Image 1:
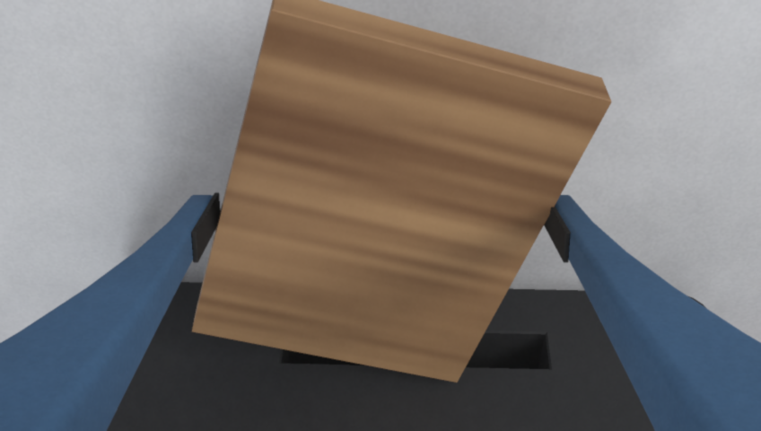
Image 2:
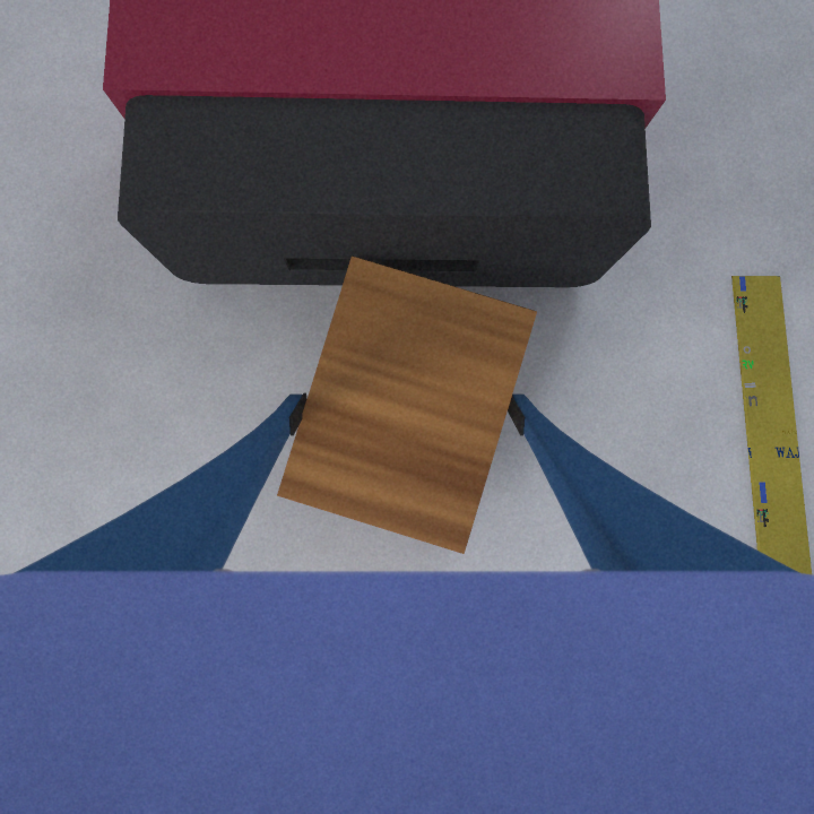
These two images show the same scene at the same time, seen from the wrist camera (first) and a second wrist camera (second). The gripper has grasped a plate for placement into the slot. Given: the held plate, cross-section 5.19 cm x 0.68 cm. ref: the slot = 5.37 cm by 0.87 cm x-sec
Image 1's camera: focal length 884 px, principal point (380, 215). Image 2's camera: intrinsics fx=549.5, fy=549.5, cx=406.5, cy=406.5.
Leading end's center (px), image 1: (328, 345)
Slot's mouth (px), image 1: (415, 347)
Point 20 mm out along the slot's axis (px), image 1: (418, 283)
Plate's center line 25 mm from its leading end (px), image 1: (365, 252)
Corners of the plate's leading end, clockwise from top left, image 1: (196, 305), (453, 356), (456, 383), (191, 332)
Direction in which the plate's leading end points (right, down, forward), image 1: [-0.29, 0.74, 0.60]
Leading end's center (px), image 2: (443, 286)
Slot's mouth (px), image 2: (382, 265)
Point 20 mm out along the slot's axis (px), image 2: (382, 334)
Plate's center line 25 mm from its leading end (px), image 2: (416, 373)
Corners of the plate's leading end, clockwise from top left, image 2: (351, 255), (537, 311), (532, 316), (354, 263)
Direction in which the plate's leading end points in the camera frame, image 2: [0.29, -0.96, 0.03]
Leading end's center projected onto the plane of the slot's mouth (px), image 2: (443, 258)
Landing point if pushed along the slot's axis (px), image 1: (330, 369)

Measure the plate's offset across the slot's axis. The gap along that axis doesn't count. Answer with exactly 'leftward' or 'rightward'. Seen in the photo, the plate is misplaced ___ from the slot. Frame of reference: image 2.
rightward

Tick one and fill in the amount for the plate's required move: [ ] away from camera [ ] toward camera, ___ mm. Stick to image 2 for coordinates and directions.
Away from camera, 5.1 mm

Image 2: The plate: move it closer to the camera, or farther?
Farther

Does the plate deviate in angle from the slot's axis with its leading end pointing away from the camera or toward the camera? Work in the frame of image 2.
Toward

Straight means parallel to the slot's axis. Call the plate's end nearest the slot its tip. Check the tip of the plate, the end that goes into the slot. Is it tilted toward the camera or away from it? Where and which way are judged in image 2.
Toward the camera

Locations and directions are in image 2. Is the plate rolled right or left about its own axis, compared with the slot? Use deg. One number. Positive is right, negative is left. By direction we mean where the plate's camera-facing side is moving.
-2

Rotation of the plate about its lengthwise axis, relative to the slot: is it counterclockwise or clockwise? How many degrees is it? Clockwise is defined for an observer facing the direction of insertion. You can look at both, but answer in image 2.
2 deg counterclockwise

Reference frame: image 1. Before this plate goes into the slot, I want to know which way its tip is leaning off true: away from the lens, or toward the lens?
Toward the lens
